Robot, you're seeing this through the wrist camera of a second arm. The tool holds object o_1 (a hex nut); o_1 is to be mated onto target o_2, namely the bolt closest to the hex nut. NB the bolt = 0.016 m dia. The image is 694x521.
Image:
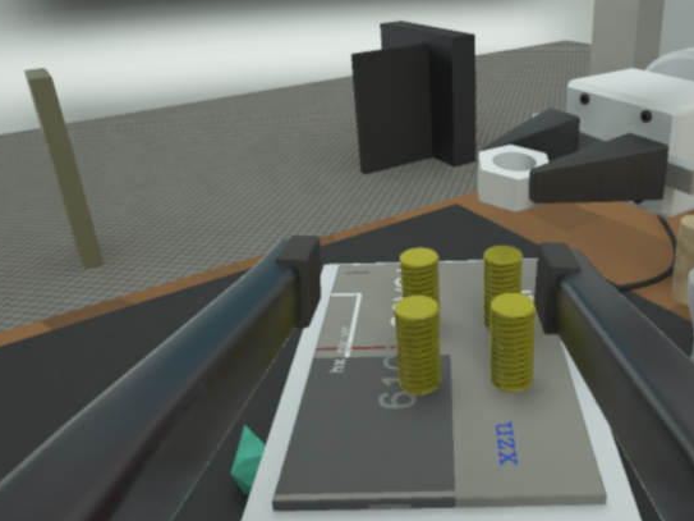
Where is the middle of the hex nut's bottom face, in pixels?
(511, 193)

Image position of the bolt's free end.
(502, 253)

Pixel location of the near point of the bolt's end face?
(502, 262)

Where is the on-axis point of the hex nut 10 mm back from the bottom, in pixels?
(513, 169)

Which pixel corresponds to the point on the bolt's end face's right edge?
(521, 254)

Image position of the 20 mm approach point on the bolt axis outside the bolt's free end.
(503, 207)

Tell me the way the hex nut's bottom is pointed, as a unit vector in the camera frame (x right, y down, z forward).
[-0.02, 0.85, 0.52]

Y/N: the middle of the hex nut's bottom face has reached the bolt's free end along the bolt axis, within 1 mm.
no

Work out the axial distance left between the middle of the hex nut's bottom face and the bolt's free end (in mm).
25 mm

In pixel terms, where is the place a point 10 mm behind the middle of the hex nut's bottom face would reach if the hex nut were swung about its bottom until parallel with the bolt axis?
(511, 168)

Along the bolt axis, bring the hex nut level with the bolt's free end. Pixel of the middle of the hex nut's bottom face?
(510, 251)

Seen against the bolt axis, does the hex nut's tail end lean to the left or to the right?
right

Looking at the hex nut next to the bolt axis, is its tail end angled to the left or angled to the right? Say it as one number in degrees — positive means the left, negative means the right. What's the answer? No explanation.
-4

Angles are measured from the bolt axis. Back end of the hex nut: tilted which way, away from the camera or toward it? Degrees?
Toward the camera, 6°

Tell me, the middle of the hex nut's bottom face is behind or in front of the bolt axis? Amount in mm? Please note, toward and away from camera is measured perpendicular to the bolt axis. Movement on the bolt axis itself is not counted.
behind, 2 mm

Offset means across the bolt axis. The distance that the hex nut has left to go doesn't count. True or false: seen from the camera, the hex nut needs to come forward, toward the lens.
True
